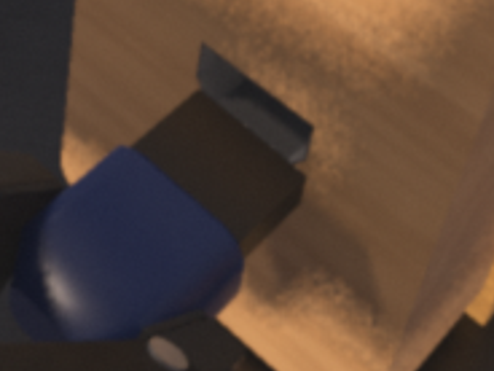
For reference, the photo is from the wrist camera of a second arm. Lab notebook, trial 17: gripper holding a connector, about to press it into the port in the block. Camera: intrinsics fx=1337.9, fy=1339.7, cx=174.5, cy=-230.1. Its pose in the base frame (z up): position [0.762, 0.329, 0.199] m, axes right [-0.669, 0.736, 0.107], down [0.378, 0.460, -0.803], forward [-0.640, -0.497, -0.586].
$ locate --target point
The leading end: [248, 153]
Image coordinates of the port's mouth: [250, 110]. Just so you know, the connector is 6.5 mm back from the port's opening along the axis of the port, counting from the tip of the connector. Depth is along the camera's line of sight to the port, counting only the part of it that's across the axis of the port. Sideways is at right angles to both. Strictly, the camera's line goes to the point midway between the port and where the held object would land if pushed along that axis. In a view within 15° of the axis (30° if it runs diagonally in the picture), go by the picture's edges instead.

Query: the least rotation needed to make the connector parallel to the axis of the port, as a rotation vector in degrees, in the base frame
[0, -4, 1]
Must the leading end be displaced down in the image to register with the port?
No
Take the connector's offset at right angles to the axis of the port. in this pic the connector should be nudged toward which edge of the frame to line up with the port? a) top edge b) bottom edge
a
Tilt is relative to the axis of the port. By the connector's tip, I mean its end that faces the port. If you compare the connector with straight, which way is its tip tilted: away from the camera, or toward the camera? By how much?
Toward the camera, 3.8 degrees
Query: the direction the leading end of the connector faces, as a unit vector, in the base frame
[-1.00, 0.01, 0.07]
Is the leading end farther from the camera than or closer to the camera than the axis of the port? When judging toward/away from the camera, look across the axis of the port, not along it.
Closer
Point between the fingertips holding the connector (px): [96, 302]
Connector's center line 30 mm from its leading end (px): [88, 300]
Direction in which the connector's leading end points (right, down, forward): [0.68, -0.43, 0.59]
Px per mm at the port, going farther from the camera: 4.0
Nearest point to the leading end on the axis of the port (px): [221, 136]
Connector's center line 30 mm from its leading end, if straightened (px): [91, 292]
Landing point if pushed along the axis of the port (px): [277, 127]
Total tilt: 3.9 degrees
